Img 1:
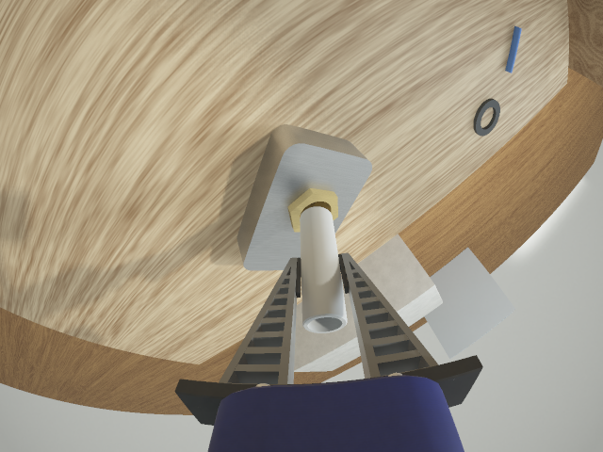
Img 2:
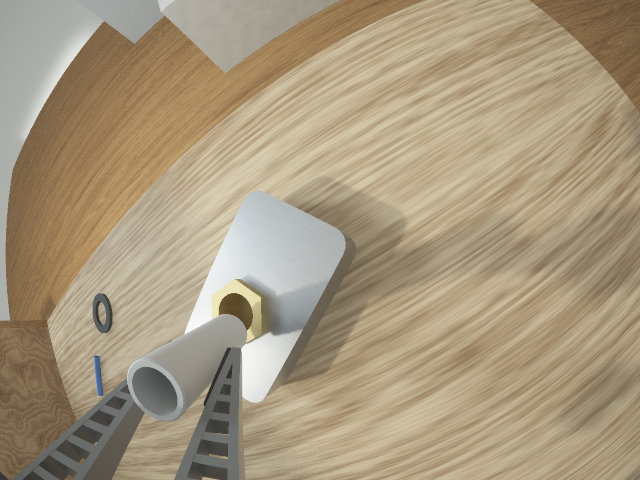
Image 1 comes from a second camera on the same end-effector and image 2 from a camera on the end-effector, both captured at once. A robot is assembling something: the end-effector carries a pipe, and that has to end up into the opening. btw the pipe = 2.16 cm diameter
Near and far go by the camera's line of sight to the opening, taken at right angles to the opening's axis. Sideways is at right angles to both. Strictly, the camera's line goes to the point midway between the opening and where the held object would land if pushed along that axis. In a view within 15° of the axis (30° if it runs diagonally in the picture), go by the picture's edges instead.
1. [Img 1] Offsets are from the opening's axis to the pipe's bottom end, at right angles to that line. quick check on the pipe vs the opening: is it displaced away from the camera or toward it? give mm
toward the camera, 10 mm
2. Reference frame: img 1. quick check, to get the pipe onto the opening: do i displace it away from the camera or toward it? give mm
away from the camera, 10 mm
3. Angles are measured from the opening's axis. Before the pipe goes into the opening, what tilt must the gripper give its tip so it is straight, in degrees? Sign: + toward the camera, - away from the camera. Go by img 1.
+9°
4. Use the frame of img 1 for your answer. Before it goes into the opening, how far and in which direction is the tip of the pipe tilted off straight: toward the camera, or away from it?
9° away from the camera
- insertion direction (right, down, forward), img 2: [0.30, 0.13, 0.94]
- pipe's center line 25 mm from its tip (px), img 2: [211, 346]
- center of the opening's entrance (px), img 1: [315, 214]
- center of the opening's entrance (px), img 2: [234, 314]
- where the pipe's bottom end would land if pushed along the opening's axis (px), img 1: [309, 207]
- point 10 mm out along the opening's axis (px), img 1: [320, 224]
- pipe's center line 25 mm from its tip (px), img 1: [318, 247]
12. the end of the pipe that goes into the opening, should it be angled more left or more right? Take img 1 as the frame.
left
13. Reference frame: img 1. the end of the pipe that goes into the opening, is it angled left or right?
right
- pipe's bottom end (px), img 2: [228, 333]
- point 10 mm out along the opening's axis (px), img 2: [224, 315]
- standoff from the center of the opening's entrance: 13 mm
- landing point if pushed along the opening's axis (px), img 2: [240, 330]
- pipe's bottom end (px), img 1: [316, 219]
